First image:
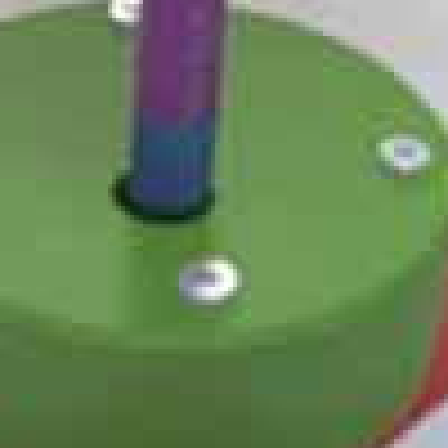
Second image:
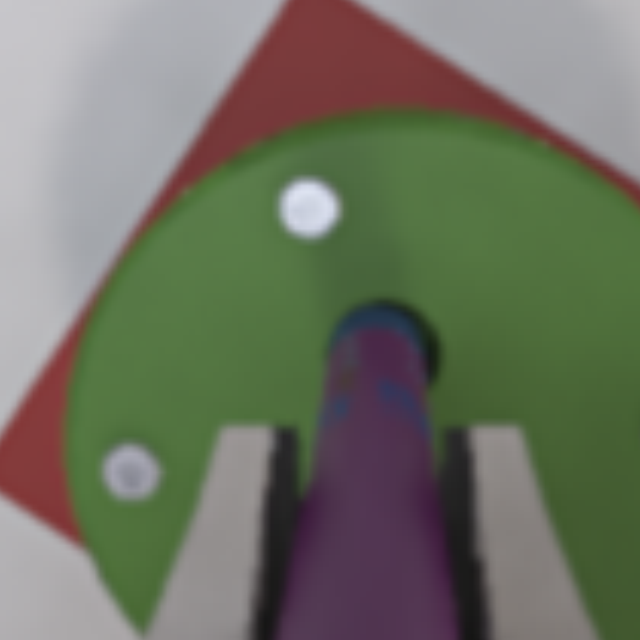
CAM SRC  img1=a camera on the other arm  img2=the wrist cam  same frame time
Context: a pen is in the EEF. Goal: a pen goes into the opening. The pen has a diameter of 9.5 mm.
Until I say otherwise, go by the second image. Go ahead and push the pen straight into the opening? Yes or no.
Yes. It's lined up and straight, so guide it straight in.
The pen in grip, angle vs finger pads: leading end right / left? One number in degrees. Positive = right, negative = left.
1
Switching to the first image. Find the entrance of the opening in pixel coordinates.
[163, 194]
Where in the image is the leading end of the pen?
[170, 192]
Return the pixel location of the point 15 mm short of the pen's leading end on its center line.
[178, 78]
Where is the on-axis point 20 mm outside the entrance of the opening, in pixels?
[172, 42]
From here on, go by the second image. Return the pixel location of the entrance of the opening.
[384, 355]
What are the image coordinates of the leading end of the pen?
[375, 349]
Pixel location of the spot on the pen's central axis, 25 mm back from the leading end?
[374, 405]
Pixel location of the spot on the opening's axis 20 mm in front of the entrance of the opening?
[386, 399]
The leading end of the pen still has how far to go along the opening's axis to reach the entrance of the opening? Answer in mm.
1.1 mm
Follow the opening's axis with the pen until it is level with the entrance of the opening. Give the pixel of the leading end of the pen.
[375, 347]
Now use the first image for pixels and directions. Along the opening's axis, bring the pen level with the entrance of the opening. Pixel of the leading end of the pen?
[169, 199]
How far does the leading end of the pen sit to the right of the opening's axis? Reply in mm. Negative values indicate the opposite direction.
0.7
